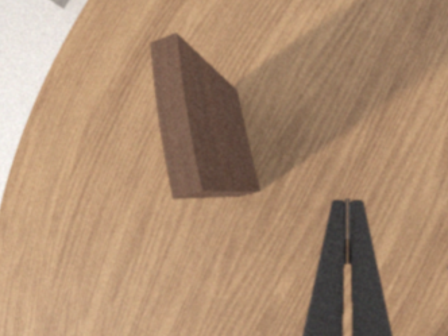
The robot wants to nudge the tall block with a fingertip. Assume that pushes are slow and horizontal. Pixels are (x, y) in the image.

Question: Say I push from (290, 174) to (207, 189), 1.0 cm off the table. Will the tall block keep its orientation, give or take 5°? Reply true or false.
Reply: false
